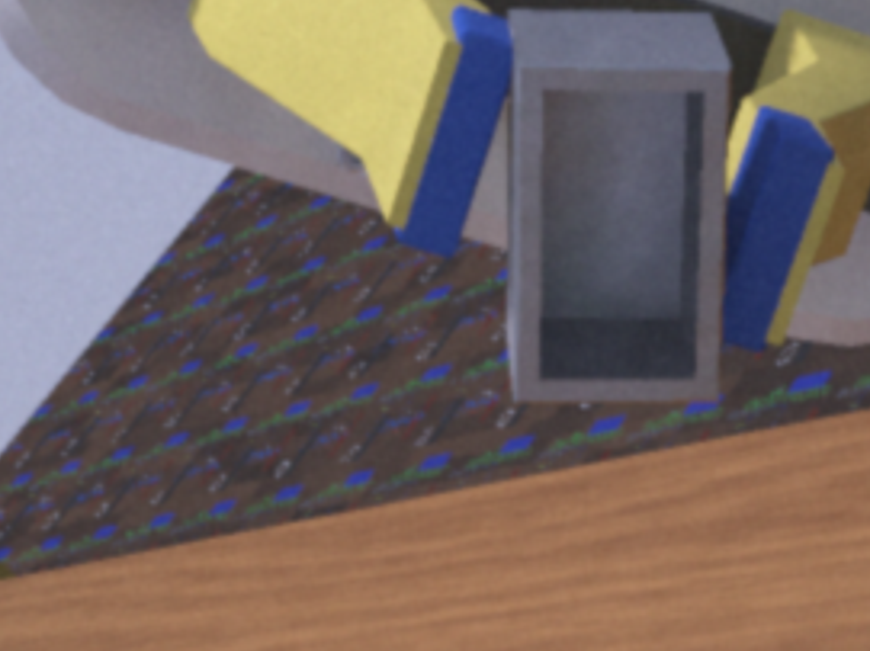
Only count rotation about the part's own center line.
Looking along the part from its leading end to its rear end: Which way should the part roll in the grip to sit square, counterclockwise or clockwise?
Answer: clockwise

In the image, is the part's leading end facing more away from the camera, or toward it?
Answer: toward

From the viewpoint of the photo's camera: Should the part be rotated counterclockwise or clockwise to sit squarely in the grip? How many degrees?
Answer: 18° clockwise

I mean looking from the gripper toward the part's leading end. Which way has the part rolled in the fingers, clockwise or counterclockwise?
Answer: clockwise
